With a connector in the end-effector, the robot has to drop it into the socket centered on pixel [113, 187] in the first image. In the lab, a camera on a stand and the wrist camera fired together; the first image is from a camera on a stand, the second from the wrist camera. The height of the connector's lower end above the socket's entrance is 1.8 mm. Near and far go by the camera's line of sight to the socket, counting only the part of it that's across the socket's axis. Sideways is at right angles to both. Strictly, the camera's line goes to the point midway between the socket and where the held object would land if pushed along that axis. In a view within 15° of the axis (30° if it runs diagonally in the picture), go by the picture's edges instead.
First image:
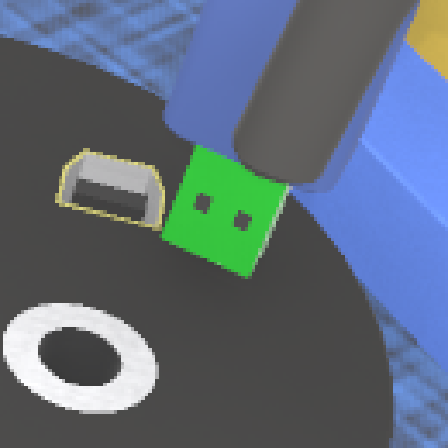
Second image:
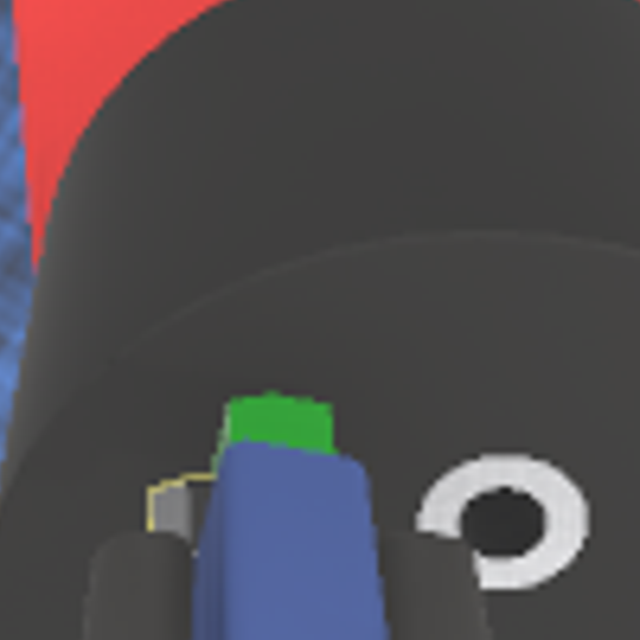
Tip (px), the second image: (269, 438)
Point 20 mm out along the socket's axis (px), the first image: (167, 8)
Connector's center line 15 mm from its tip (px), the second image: (276, 558)

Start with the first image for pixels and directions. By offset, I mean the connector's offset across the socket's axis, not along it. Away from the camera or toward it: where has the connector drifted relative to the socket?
Toward it

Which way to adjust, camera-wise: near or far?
Far.
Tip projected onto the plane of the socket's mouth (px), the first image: (212, 251)

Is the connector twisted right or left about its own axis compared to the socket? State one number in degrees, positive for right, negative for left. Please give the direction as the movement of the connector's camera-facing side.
-14

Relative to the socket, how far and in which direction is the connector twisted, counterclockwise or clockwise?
It's twisted 14° clockwise.
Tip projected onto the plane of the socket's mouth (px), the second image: (269, 424)
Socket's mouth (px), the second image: (202, 523)
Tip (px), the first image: (217, 236)
